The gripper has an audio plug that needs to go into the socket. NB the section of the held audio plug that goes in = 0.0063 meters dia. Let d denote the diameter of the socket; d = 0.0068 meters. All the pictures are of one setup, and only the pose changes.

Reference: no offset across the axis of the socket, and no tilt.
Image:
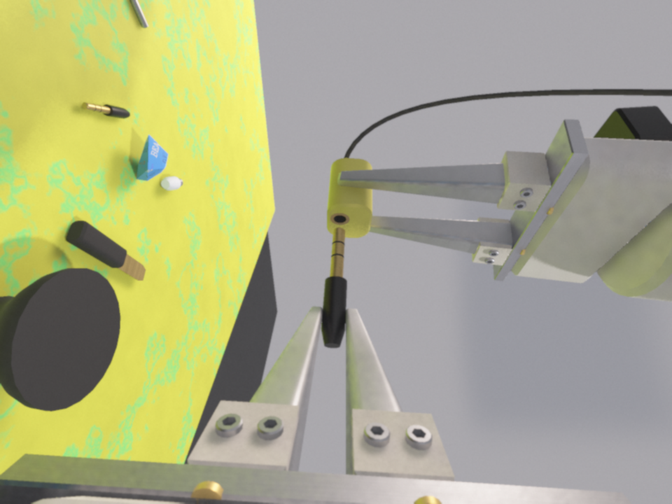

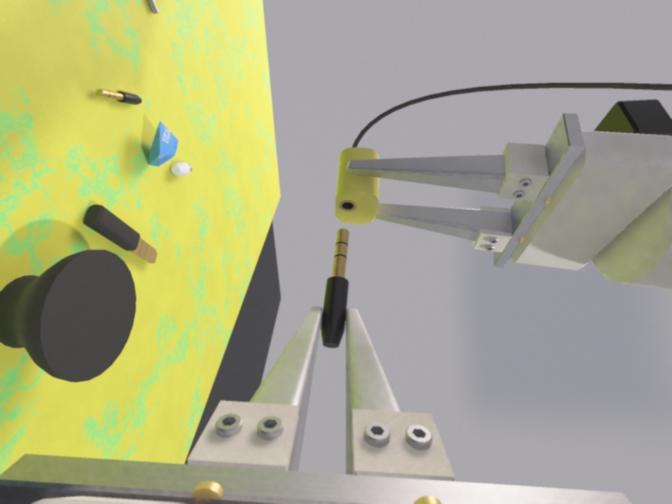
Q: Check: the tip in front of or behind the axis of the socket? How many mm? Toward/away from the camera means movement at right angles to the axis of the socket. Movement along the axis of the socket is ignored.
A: In front, 4 mm

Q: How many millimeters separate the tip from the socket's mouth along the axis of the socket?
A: 19 mm

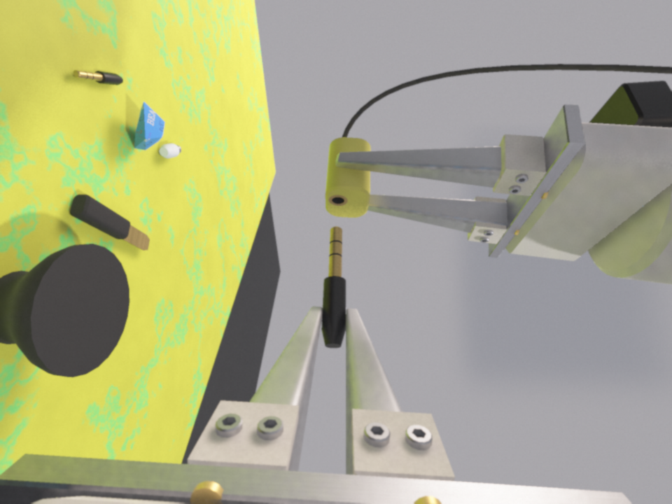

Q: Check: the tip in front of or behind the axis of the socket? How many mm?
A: 0 mm

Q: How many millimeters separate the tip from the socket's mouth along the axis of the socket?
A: 17 mm

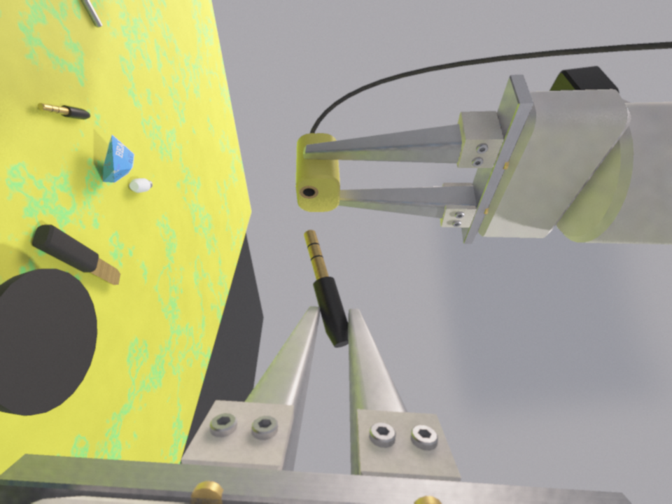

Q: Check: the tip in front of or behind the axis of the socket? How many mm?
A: Behind, 5 mm

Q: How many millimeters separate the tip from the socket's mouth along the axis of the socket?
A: 23 mm

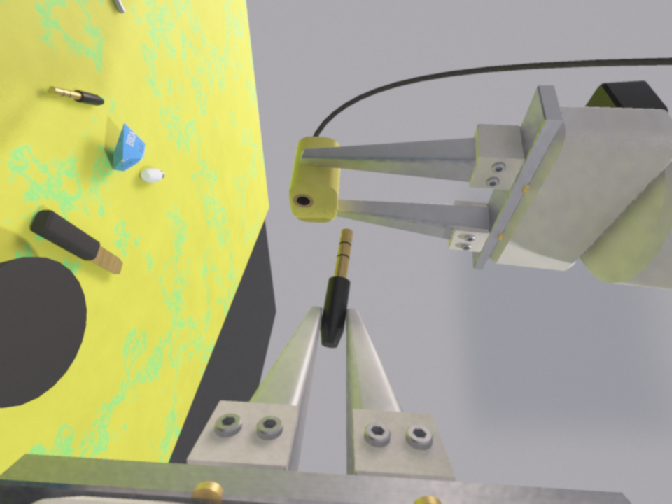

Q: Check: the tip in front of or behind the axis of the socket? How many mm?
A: Behind, 13 mm

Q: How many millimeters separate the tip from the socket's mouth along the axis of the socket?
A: 6 mm

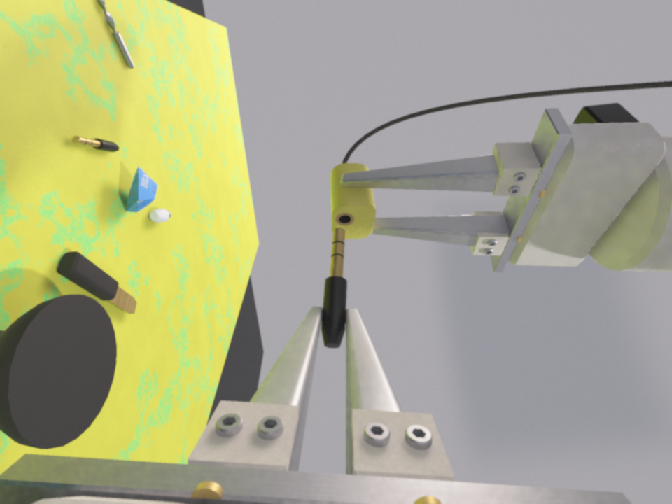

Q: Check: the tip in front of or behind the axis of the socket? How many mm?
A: In front, 4 mm

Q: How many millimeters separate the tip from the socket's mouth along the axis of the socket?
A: 11 mm

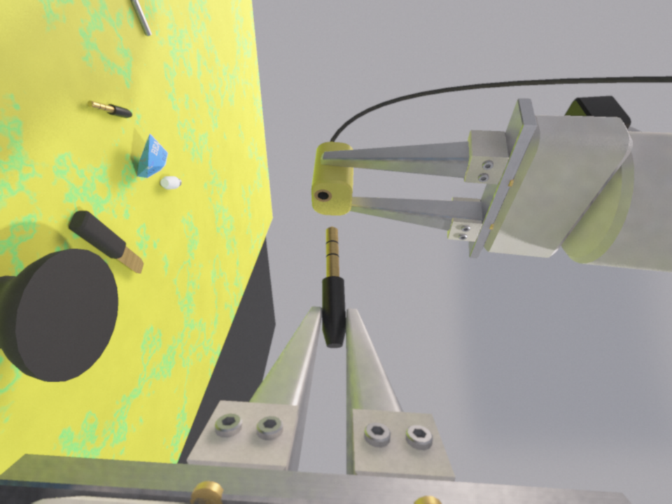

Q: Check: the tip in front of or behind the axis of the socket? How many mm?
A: In front, 6 mm

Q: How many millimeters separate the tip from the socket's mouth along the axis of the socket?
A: 28 mm

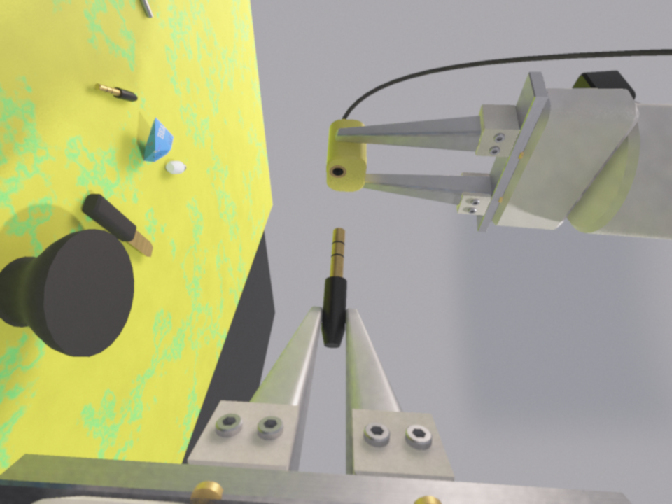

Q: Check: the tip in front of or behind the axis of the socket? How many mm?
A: In front, 2 mm

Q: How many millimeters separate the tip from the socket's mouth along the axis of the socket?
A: 45 mm
